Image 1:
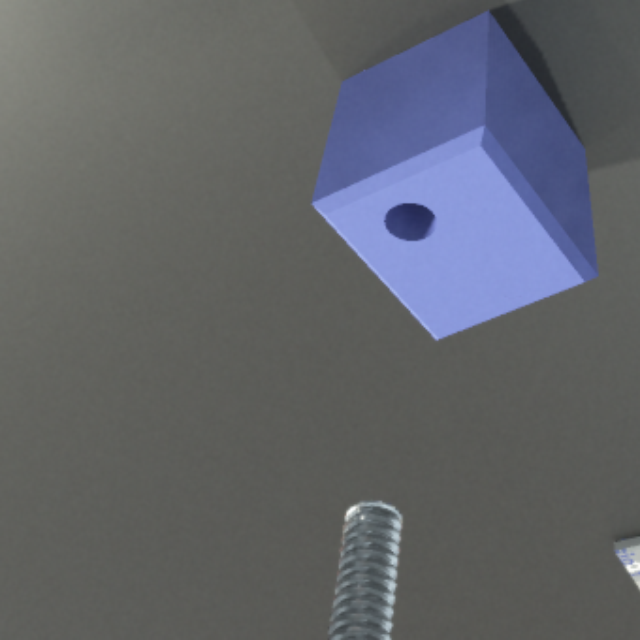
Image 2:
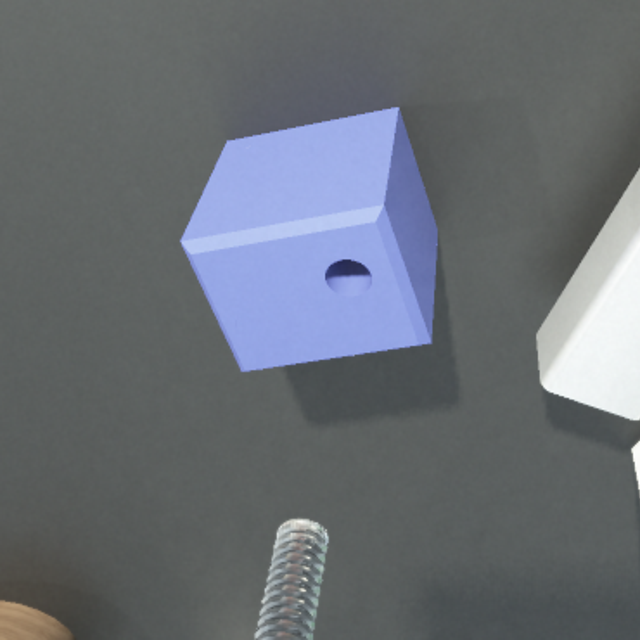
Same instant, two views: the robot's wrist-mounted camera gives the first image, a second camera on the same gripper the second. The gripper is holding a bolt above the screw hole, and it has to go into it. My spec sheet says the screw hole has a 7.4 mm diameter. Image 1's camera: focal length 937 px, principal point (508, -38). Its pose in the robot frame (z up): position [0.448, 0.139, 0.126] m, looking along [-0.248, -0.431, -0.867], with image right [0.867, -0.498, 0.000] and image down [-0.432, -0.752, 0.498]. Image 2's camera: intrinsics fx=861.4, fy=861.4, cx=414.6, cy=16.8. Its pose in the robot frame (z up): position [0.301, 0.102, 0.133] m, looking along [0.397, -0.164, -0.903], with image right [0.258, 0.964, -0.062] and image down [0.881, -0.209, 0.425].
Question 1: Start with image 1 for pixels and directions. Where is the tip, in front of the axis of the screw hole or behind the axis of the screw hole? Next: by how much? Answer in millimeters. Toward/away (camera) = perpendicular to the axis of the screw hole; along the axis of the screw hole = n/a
0 mm
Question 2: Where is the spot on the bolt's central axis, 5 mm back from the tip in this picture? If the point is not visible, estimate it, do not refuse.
(367, 566)
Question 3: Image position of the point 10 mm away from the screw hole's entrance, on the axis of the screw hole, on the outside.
(403, 278)
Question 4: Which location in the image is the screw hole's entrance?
(410, 222)
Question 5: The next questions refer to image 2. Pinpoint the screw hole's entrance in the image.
(348, 278)
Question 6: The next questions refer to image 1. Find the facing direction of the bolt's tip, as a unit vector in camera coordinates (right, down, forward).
[0.00, -0.50, 0.87]
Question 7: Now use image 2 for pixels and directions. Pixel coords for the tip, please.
(303, 534)
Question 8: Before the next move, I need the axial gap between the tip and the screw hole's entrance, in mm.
41 mm
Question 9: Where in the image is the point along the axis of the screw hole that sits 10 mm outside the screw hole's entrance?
(339, 326)
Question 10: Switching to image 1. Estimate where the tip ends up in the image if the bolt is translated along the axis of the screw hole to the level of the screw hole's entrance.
(410, 220)
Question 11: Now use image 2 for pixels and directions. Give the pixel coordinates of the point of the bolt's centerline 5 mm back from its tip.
(294, 579)
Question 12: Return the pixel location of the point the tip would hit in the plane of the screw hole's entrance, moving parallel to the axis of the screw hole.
(350, 278)
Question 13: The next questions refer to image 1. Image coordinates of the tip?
(374, 515)
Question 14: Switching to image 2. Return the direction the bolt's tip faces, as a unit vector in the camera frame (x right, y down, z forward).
[0.06, -0.43, 0.90]
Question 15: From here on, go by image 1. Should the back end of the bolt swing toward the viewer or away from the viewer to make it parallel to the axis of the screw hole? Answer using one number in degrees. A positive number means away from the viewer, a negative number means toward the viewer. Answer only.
0
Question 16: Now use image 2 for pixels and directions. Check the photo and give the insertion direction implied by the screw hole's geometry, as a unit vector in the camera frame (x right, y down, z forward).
[0.06, -0.43, 0.90]
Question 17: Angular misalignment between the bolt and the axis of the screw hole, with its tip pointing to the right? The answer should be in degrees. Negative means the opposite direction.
0
